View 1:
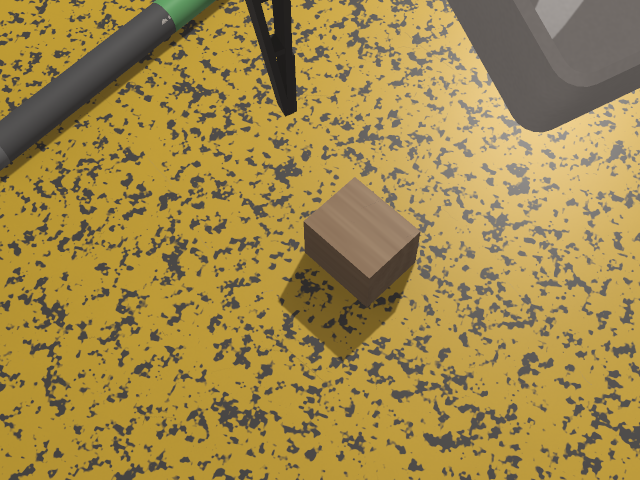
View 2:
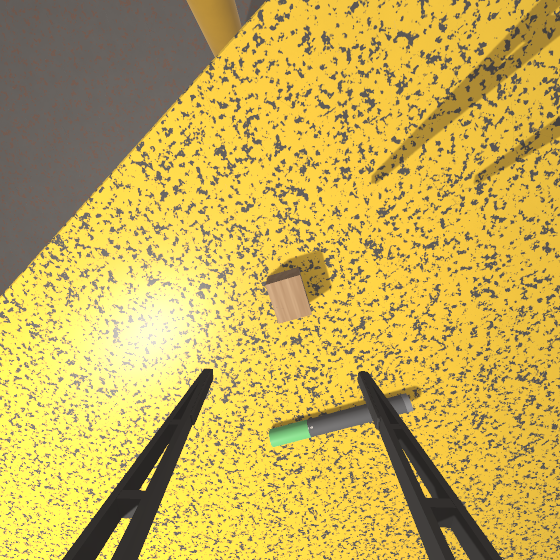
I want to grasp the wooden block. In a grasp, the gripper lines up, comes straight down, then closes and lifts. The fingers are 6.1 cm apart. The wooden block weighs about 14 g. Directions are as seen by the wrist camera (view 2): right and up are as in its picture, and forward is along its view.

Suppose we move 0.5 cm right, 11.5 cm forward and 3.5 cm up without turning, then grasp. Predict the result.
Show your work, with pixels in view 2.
Open fingertips: (252, 285) and (324, 286)
Their height above the table: 0.5 cm
Way in: clear.
The fingers overlap it by 2.0 cm from their tips.
Width at the pads: 2.9 cm
Once gripped, the pads press on it about 15° from head-on.
Weight: about 14 g
Center of mass: (288, 294), 0.5 cm horizontally from the middle of where it's gripped
The pads can hold that.
Answer: It's held firmly, and lifts cleanly.
